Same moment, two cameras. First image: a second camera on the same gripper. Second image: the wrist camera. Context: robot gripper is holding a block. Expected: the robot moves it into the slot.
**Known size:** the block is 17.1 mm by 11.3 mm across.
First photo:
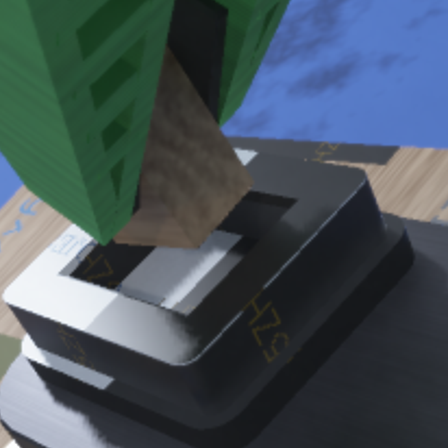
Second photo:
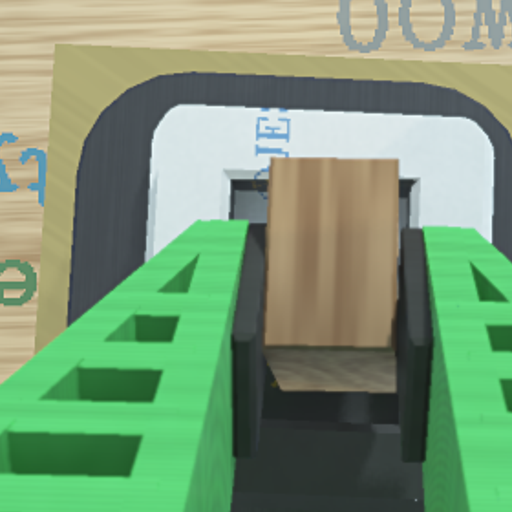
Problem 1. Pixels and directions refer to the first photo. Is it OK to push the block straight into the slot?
No. Tilt the block's back end 7 deg to the right and 6 deg toward the viewer, pivoting on its leading end. Move the block 3 mm to the left. Then slide it straight in.
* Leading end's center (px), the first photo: (184, 216)
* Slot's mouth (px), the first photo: (171, 238)
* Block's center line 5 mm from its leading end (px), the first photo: (162, 184)
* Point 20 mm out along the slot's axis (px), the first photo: (99, 103)
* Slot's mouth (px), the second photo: (315, 300)
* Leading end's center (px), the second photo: (340, 307)
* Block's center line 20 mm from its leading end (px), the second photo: (331, 253)
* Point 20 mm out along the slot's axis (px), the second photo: (313, 278)
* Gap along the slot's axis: 2 mm
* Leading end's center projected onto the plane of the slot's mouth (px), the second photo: (340, 308)
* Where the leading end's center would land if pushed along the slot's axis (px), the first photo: (189, 226)
